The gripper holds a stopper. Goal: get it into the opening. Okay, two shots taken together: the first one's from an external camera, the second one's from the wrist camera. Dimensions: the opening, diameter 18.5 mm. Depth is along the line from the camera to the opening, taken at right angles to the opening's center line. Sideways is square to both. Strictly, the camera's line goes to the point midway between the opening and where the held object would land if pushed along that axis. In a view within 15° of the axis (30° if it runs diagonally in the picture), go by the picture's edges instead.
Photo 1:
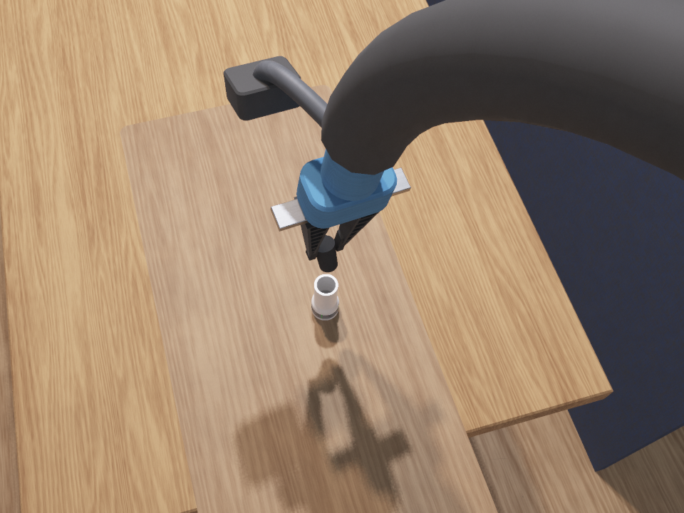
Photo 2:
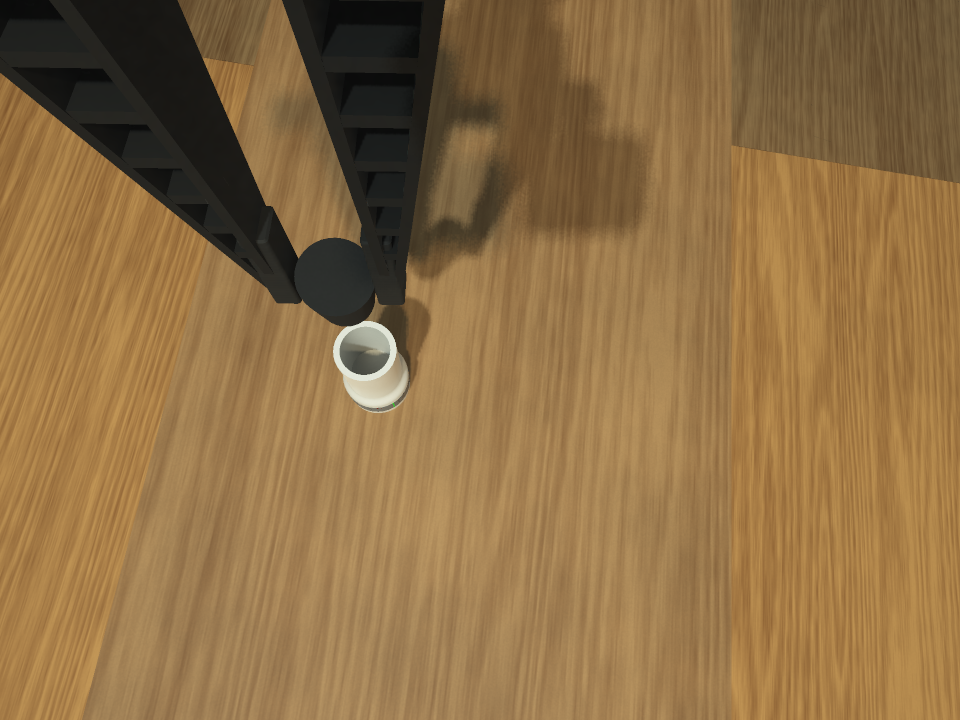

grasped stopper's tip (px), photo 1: [328, 264]
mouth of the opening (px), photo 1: [326, 284]
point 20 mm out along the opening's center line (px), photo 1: [326, 275]
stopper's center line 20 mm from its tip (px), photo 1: [325, 251]
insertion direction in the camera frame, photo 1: [-0.04, 0.47, 0.88]
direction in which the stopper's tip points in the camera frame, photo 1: [0.11, 0.60, 0.79]
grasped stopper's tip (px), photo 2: [346, 298]
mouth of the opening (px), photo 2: [364, 350]
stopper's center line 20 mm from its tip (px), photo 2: [339, 285]
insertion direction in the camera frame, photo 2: [-0.07, 0.26, 0.96]
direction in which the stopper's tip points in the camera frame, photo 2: [-0.15, 0.06, 0.99]
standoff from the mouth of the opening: 4.62 cm
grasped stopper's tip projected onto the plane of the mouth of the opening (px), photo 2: [365, 343]
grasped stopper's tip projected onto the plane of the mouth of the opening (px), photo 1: [327, 287]

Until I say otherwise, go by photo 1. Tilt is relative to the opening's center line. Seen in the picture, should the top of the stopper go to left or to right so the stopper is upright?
right

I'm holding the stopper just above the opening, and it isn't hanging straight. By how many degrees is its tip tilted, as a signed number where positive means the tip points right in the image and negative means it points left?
9.1°

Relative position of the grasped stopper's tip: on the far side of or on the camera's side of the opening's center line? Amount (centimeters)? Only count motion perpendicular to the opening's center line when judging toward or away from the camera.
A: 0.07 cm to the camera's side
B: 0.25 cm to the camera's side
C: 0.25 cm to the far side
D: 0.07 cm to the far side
B

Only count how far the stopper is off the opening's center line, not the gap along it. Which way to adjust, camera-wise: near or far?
Far.

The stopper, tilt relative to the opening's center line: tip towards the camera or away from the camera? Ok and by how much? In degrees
8.4° towards

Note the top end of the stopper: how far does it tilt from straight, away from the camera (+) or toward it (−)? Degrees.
8.4°
